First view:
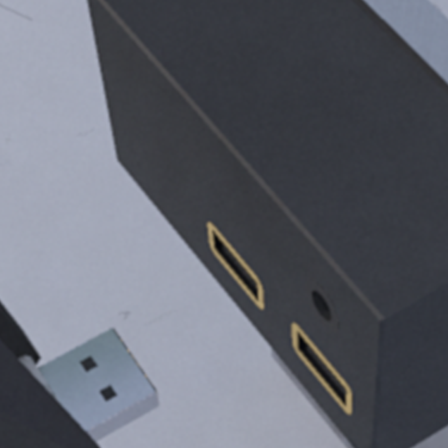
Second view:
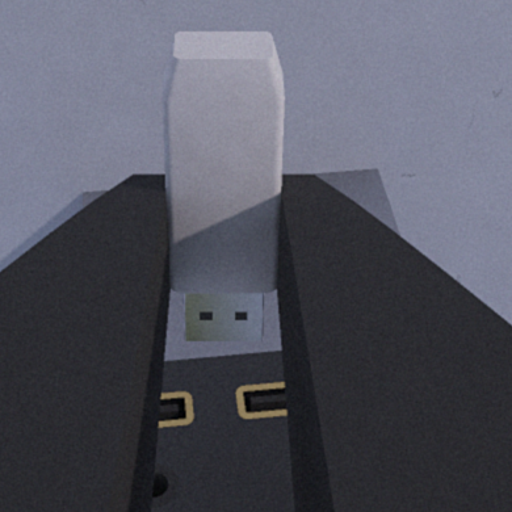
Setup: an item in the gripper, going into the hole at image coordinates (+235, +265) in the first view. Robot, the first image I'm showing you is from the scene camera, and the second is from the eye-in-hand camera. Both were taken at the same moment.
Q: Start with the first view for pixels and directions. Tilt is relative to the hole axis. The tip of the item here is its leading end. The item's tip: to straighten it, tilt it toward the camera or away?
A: Away, by 3°.
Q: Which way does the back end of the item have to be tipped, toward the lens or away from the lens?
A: Toward the lens
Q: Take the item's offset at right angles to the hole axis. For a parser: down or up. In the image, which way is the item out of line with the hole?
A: down
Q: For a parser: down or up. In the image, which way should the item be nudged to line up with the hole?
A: up
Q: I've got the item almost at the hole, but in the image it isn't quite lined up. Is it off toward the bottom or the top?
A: bottom
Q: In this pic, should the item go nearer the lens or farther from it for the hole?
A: Farther
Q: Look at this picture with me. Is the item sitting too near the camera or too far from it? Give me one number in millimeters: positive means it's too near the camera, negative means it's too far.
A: +8.4 mm
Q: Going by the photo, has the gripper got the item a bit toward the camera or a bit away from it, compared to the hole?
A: A bit toward the camera, 8.4 mm.
